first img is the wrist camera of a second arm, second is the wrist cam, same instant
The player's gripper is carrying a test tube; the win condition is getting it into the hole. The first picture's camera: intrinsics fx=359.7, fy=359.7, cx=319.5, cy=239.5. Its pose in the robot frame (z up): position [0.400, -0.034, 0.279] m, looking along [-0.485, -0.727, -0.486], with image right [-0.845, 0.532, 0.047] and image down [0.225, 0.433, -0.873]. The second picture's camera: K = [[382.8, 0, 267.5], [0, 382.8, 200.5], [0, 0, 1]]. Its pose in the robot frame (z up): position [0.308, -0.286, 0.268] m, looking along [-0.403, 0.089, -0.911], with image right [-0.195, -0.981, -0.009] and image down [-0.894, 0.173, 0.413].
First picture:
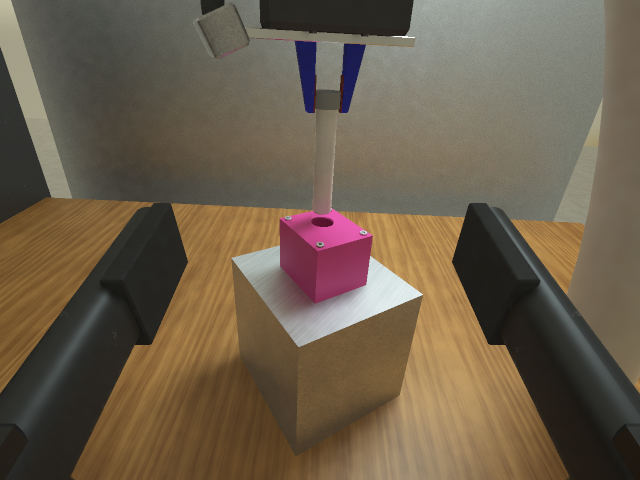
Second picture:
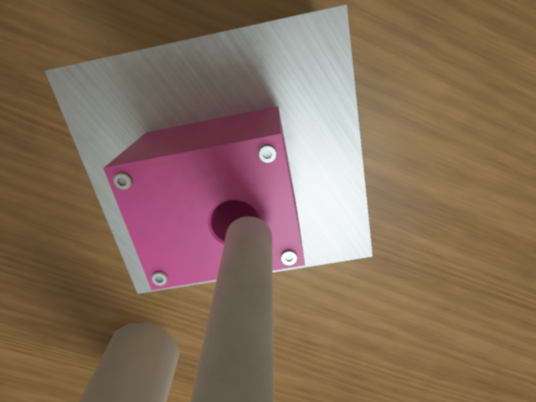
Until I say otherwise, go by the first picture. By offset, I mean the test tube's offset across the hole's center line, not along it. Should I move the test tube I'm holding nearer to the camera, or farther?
I should move it nearer.

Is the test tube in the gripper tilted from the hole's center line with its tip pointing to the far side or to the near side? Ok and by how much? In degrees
0.2° to the near side

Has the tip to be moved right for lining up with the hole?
Yes

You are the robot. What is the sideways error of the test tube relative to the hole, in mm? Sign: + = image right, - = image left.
-1.3 mm
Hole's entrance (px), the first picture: x=322, y=221
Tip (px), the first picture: x=321, y=211
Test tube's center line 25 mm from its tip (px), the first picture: x=323, y=183
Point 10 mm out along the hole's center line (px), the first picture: x=323, y=211
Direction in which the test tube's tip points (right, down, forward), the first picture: [-0.04, 0.87, 0.48]
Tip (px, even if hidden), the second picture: x=249, y=235
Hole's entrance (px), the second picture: x=234, y=223
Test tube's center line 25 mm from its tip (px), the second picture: x=245, y=279
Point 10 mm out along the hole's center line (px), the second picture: x=232, y=237
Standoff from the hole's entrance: 7.2 mm
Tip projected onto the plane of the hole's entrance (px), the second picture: x=250, y=225
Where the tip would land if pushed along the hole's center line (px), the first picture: x=321, y=218
